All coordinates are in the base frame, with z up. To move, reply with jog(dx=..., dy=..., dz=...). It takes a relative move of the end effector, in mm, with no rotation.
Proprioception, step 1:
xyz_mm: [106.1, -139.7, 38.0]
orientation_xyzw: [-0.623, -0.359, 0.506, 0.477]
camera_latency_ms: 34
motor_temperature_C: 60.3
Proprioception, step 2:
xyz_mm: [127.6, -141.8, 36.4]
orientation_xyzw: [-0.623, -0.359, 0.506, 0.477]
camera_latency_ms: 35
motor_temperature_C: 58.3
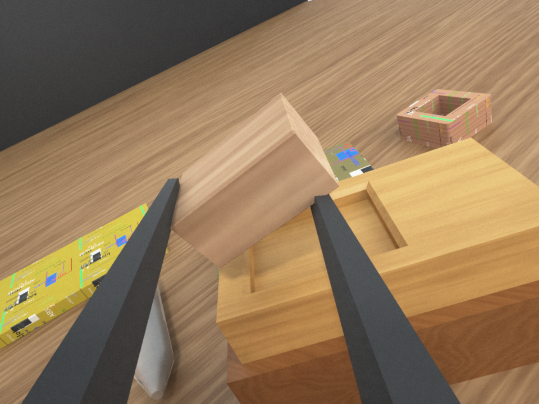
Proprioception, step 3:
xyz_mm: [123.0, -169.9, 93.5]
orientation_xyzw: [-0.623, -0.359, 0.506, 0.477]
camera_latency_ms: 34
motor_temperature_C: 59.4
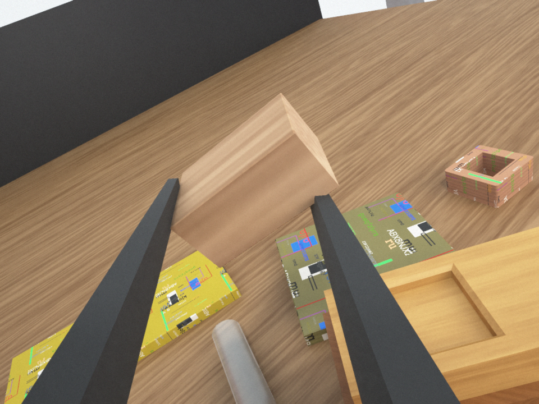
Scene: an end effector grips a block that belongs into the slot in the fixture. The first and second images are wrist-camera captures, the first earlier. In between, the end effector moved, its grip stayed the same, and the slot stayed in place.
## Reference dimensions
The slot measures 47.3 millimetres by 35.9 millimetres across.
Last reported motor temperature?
59.4 C
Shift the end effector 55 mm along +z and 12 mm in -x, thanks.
jog(dx=-12.0, dy=0.0, dz=55.0)
